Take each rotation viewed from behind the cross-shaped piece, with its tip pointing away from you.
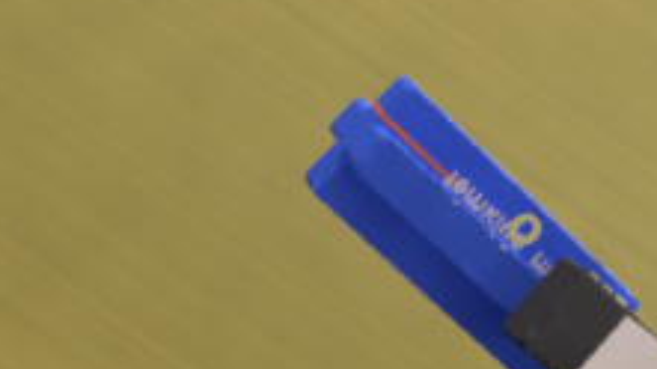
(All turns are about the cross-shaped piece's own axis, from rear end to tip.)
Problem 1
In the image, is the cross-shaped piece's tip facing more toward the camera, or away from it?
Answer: toward
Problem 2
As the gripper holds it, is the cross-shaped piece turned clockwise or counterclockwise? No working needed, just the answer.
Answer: counterclockwise
